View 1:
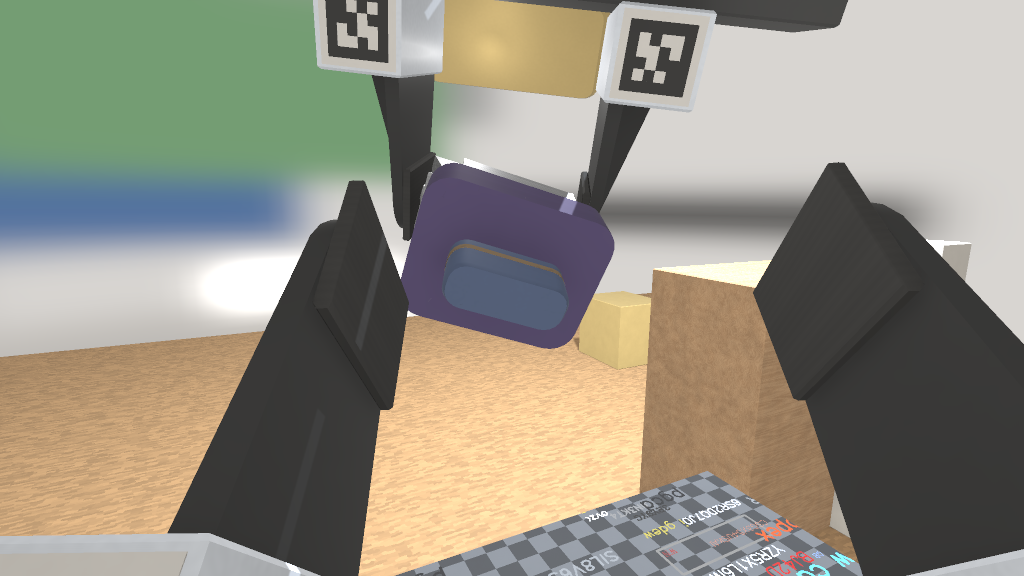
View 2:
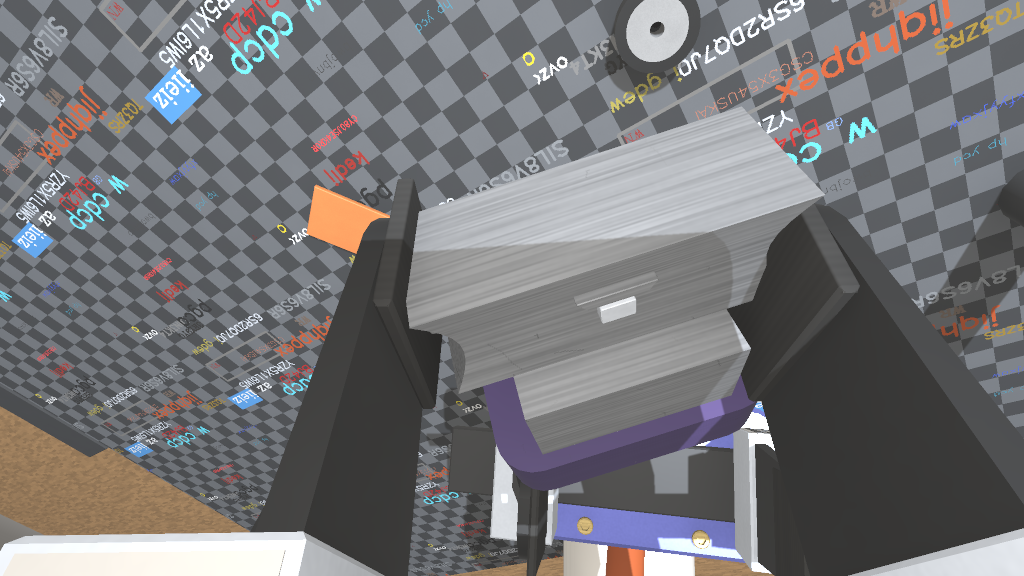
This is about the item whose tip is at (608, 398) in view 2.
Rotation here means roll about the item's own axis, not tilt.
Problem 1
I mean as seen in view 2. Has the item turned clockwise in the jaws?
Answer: No
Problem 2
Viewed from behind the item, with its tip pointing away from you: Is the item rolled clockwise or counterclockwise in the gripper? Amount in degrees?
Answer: Counterclockwise, 13°
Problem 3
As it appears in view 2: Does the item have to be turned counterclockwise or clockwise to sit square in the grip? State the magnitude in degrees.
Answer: Clockwise, 13°
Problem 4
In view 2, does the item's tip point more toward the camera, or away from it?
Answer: Away
